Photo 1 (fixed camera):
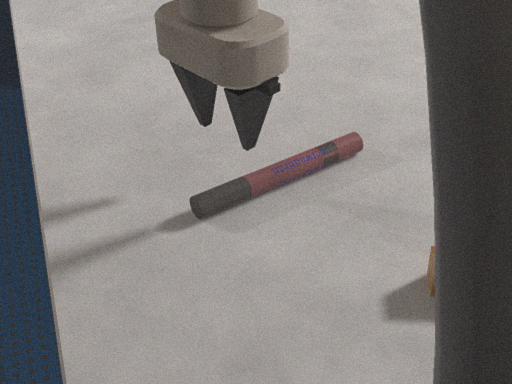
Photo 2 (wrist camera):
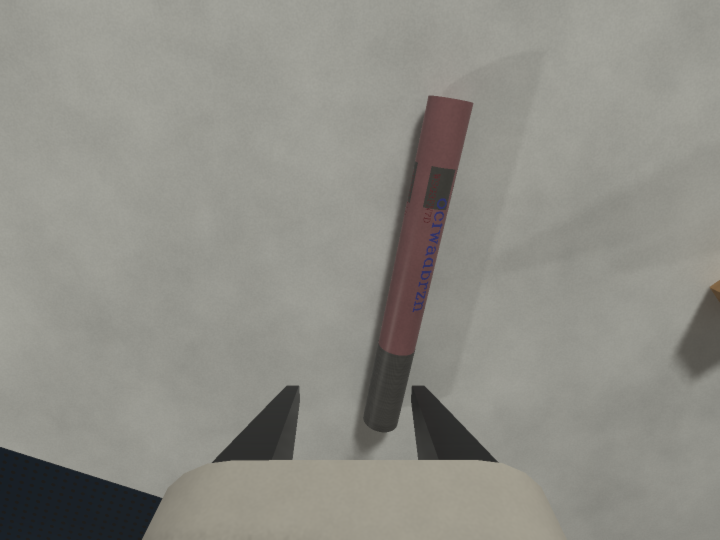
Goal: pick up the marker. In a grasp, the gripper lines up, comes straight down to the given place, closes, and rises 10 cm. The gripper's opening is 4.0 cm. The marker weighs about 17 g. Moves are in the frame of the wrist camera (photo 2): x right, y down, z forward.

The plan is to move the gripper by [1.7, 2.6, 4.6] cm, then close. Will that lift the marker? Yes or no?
Yes

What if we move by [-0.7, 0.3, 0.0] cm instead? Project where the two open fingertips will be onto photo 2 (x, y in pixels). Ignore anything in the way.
[278, 401] and [390, 401]

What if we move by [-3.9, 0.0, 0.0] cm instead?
[191, 392] and [302, 392]
